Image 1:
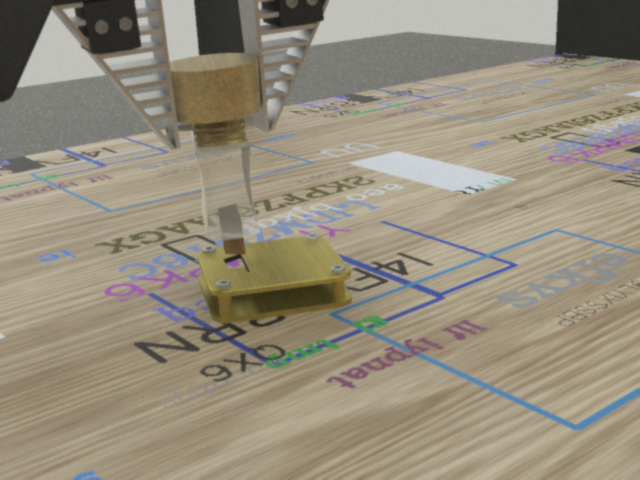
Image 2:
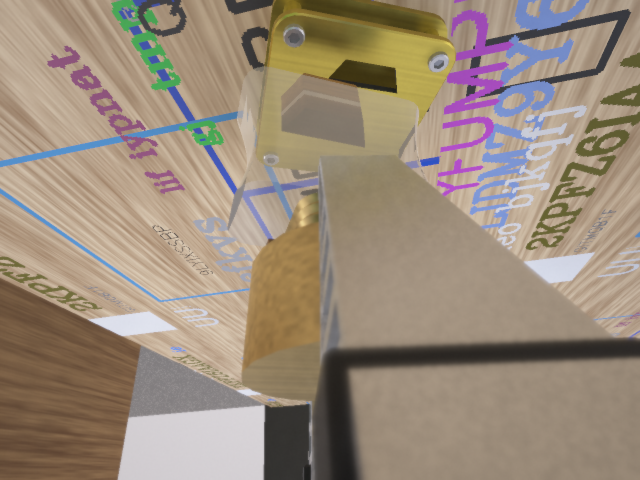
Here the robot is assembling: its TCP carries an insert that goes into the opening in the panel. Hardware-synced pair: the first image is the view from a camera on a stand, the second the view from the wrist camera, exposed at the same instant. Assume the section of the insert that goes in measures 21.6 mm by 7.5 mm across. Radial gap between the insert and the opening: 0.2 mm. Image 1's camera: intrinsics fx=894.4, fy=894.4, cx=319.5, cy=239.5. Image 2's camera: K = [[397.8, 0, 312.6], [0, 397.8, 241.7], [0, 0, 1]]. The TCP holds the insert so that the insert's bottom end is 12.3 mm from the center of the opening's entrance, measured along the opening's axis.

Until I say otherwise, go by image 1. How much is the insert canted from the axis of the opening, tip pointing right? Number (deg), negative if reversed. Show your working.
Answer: Tip at (233, 246)
50 mm back along its center line: (217, 121)
If it were straight, that would be at (223, 120)
The difference has a component of 6.2 px left
At about 2.72 px/mm, that's 6.2 / 2.72 = 2.3 mm
Its rear end leans asin(2.3 / 50) = 3° that way, so its tip points right
So: +3
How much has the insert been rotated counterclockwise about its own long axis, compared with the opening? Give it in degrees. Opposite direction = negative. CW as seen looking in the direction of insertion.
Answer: -4
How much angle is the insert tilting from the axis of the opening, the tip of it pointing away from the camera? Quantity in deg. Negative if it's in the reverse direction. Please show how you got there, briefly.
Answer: If it were straight, the insert would be seen about 70° from end-on
It's seen about 69° from end-on
Its rear end leans 70 - 69 = 1° closer to the camera, so its tip points farther from the camera
So: +1
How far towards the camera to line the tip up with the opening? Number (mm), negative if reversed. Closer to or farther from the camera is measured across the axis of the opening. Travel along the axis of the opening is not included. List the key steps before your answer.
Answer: Image 1: tip at (233, 246), opening at (235, 263)
Image 2: tip at (325, 91), opening at (366, 76)
Let g be the gap along the axis, d the offset away from image 1's camera, and s the offset to the right in image 1
s ≈ -0.4 mm
In image 1 it looks 6.7 mm out along the axis: 0.94 g + 0.35 d = 6.7
In image 2 it looks -10.7 mm across the axis (right is positive): 0.81 d - 0.59 s = -10.7
Solving: g = 12.2 mm, d = -13.5 mm
So: -13.5
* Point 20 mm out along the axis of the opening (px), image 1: (232, 217)
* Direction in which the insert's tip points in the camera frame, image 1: [0.08, 0.93, 0.36]
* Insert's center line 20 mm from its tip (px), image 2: (331, 145)
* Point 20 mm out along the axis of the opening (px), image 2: (375, 125)
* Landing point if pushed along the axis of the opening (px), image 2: (322, 61)
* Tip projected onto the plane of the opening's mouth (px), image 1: (235, 276)
